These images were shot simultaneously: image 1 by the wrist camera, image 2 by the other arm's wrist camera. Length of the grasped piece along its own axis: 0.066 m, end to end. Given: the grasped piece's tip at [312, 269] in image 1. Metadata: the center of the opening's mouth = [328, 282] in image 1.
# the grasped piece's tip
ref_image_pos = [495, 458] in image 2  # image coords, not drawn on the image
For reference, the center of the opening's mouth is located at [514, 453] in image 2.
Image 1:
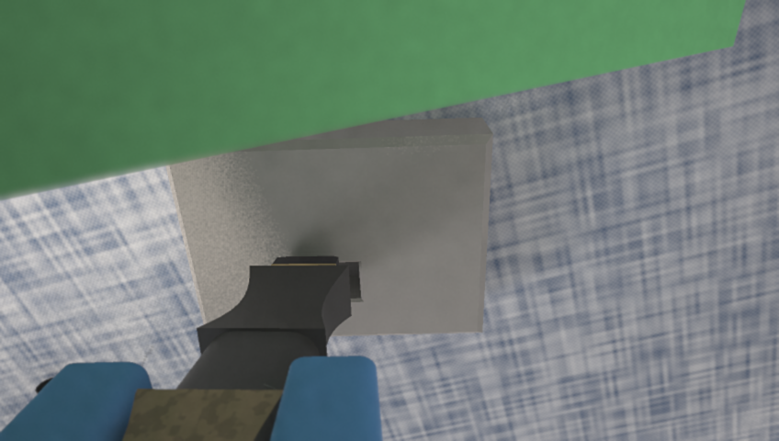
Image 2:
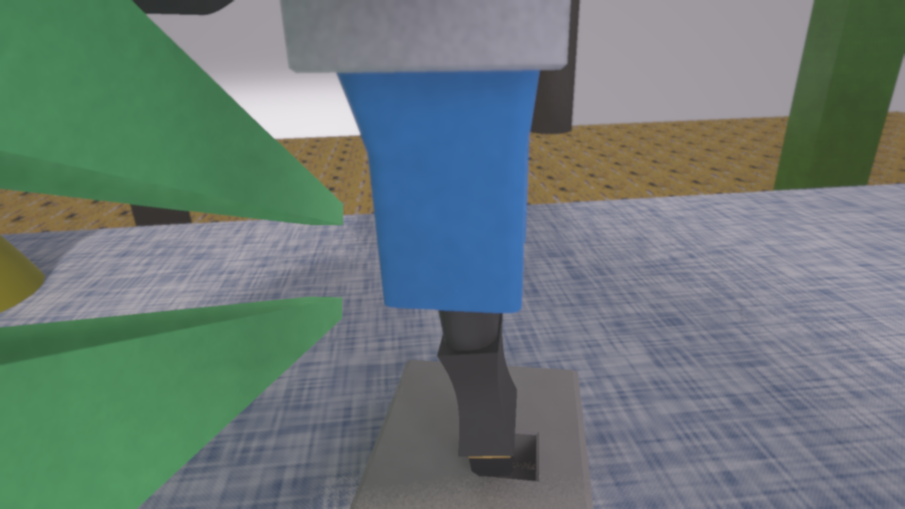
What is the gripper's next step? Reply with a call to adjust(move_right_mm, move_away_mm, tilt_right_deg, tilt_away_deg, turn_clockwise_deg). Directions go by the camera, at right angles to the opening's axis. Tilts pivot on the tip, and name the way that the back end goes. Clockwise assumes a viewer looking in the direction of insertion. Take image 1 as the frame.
adjust(3.7, 2.6, 5, 6, 0)

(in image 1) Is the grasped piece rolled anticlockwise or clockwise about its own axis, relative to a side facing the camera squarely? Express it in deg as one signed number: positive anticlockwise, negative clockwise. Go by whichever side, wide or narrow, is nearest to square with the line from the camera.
30.1
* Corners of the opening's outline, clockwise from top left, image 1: [294, 264], [358, 263], [361, 299], [299, 301]
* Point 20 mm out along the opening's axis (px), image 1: [313, 346]
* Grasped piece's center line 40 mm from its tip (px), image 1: [243, 399]
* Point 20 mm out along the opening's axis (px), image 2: [516, 370]
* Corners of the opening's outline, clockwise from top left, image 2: [495, 429], [536, 433], [536, 479], [490, 474]
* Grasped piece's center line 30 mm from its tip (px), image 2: [474, 331]
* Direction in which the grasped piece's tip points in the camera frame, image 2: [0.16, 0.89, 0.42]
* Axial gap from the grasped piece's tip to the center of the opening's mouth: 0.8 mm
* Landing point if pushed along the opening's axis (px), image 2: [495, 461]
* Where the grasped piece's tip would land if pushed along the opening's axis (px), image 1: [312, 267]

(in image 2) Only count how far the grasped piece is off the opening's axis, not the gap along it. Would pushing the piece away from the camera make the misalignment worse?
No

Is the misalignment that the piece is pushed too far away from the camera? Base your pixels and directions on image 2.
No
